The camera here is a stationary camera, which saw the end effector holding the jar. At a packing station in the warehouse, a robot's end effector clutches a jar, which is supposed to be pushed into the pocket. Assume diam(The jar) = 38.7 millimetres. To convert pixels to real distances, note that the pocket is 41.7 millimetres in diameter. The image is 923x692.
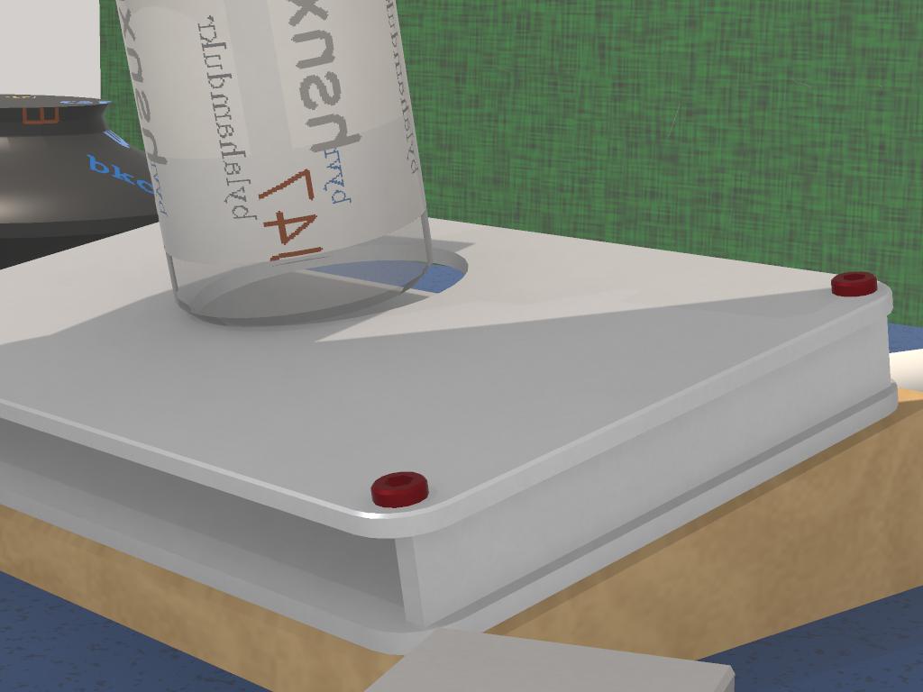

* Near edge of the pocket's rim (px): [337, 320]

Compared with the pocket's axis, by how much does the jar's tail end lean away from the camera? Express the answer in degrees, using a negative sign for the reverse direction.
0

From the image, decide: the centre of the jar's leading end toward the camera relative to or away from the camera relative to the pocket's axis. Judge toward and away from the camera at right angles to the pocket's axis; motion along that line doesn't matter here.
Toward

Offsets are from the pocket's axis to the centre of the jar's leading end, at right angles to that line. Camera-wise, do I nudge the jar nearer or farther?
farther
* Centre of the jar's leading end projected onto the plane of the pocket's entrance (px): [307, 292]
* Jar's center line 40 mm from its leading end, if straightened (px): [266, 20]

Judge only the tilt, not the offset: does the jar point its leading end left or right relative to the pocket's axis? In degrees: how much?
Right, 1°

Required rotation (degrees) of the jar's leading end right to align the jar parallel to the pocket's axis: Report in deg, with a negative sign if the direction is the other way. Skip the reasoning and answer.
-1

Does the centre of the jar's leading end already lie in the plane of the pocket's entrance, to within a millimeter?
Yes
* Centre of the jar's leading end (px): [306, 288]
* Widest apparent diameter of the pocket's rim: 277 px
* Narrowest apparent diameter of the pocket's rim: 72 px
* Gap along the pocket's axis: 1 mm
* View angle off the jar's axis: 75°
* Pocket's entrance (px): [331, 282]
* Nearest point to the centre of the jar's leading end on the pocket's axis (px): [330, 279]
